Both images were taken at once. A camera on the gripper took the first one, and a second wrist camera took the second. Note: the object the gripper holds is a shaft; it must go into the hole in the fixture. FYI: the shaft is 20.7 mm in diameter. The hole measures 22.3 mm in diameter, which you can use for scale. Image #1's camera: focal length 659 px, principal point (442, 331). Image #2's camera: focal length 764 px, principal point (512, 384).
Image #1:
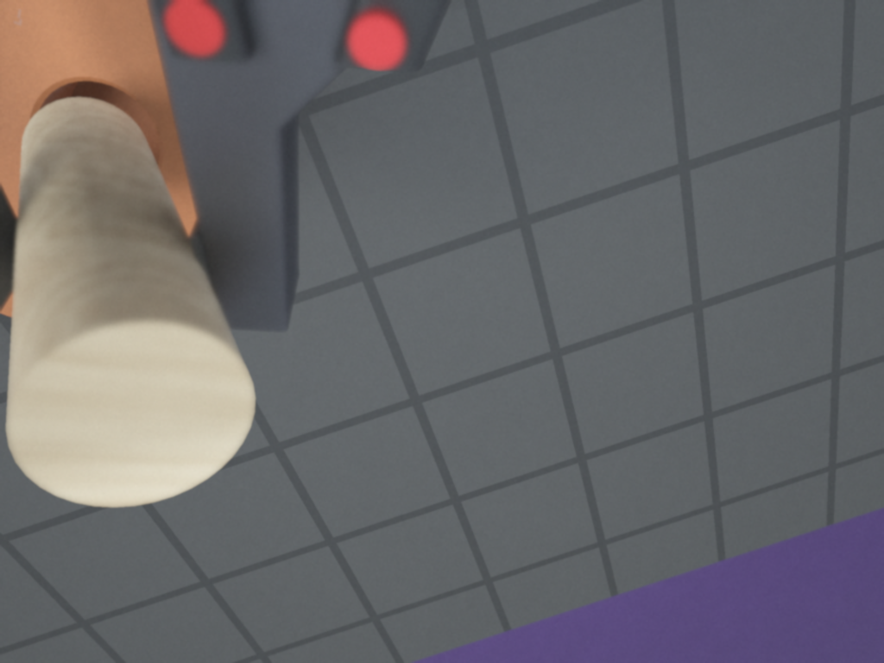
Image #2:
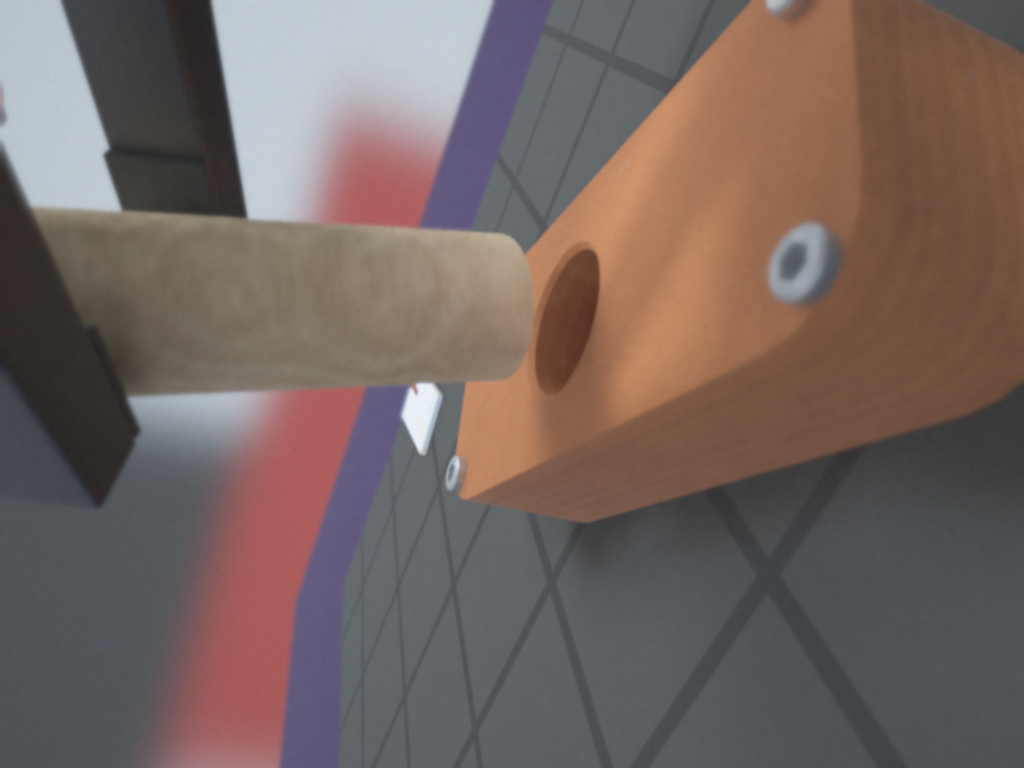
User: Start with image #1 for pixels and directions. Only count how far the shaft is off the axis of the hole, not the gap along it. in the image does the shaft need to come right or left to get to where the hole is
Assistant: left
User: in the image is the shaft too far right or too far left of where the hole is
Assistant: too far right
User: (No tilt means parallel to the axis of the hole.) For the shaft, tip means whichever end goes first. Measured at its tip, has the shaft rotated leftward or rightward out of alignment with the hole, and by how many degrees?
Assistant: Leftward, 18.4°
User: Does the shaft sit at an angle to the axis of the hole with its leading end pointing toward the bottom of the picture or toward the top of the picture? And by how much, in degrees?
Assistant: 3.4° up
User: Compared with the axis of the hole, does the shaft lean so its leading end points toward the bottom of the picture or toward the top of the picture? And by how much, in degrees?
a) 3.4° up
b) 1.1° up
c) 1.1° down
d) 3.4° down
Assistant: a
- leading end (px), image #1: (88, 155)
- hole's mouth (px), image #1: (98, 141)
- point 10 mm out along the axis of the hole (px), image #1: (82, 155)
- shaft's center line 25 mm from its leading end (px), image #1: (98, 204)
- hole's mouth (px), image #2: (560, 320)
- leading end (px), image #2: (497, 307)
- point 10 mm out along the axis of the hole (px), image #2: (497, 302)
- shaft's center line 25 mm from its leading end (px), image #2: (322, 306)
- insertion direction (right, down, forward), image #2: [0.92, 0.23, 0.32]
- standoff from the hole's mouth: 10.1 mm
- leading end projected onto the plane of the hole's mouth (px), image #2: (561, 326)
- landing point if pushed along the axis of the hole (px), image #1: (104, 141)
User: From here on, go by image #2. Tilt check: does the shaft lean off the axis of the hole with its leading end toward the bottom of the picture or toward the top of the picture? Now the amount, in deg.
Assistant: 13.6° up
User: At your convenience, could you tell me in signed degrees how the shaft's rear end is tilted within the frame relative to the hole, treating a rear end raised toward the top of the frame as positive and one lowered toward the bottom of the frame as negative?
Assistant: -13.6°
